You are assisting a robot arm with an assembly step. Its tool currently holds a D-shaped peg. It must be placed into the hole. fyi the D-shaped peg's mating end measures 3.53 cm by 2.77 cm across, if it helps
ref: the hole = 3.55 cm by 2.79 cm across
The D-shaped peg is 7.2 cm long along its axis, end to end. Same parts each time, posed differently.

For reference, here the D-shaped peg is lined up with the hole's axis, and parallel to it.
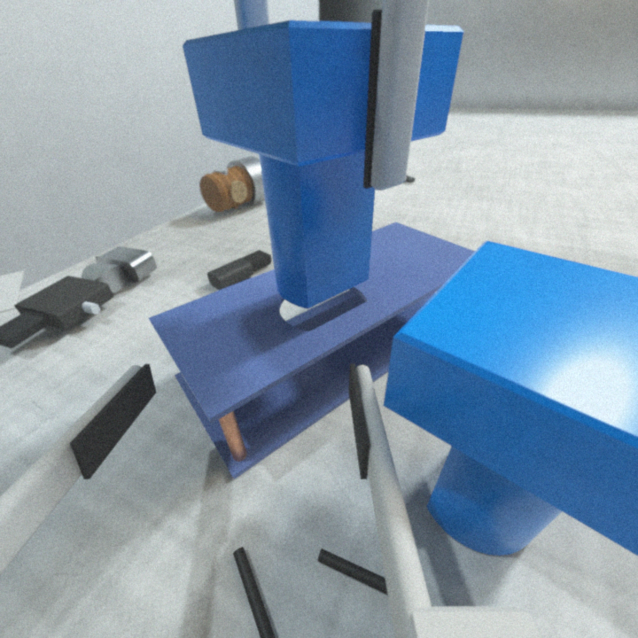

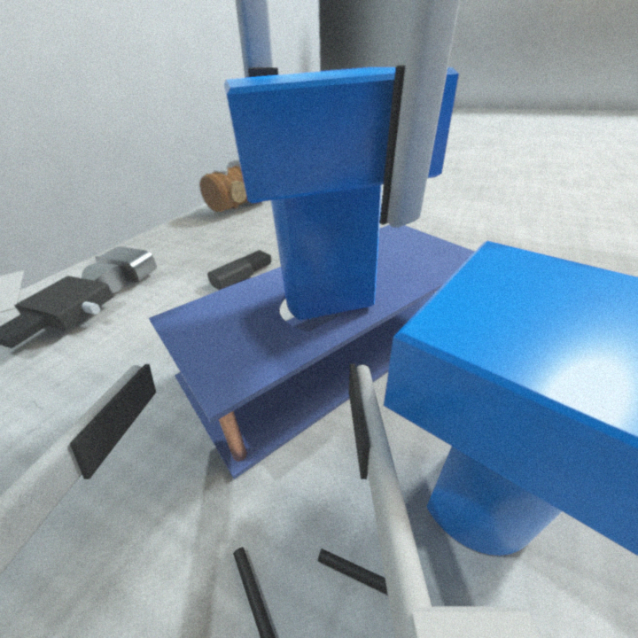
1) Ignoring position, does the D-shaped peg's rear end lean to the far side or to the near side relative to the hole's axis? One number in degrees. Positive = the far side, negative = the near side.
-1
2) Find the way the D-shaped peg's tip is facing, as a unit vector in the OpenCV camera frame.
[0.06, 0.78, 0.63]

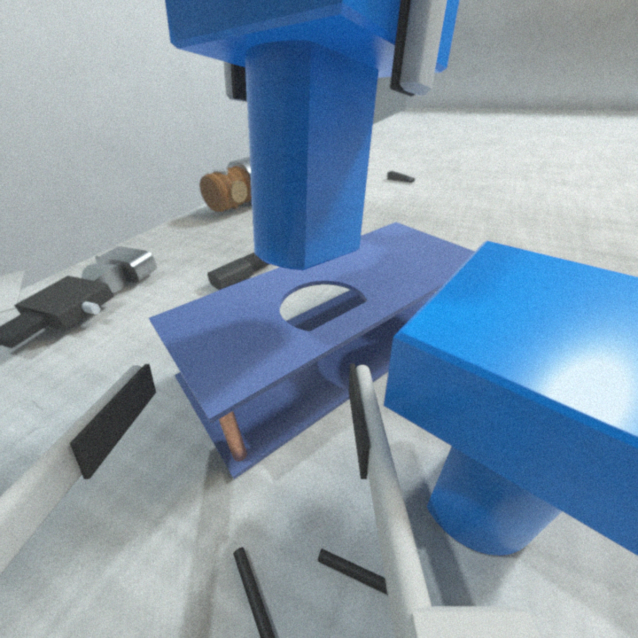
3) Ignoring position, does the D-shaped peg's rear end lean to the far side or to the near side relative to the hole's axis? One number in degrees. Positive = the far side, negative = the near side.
+10
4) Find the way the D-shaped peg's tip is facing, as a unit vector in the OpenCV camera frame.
[-0.05, 0.88, 0.47]

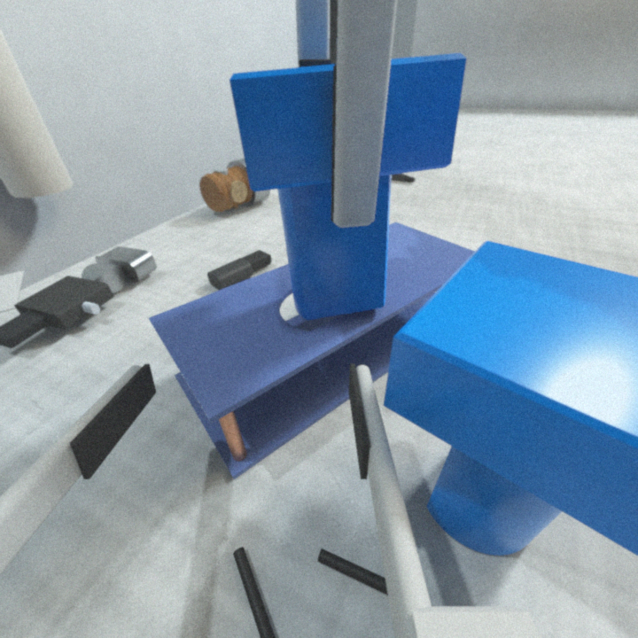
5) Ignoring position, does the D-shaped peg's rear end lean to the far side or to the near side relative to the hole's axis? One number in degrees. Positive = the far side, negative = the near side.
+3
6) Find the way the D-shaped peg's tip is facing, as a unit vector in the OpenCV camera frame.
[0.08, 0.81, 0.58]

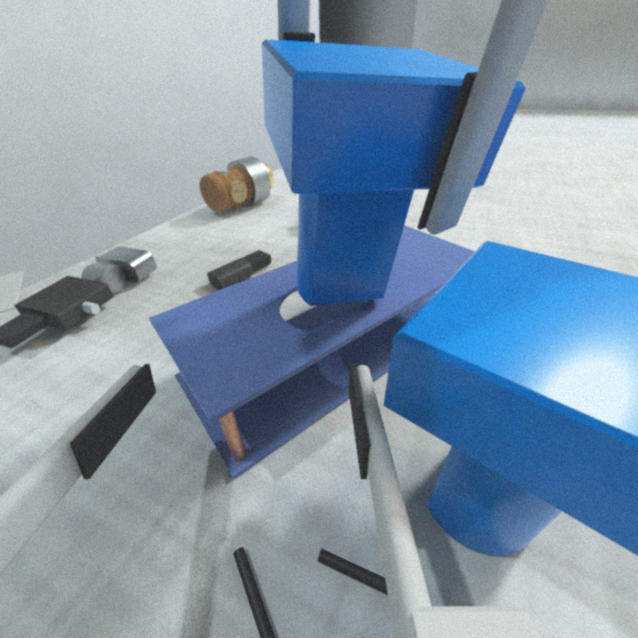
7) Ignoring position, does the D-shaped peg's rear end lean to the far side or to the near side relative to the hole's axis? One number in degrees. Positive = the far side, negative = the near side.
-7
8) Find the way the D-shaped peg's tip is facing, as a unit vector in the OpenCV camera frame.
[-0.07, 0.70, 0.71]
